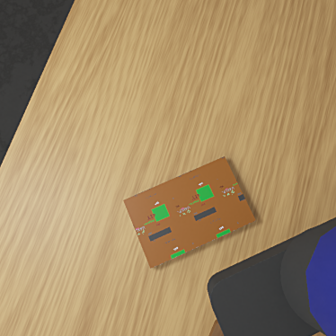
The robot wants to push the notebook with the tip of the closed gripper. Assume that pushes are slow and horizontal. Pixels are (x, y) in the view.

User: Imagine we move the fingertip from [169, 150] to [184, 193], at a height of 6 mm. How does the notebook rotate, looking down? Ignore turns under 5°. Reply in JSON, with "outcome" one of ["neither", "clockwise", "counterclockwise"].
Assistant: {"outcome": "neither"}
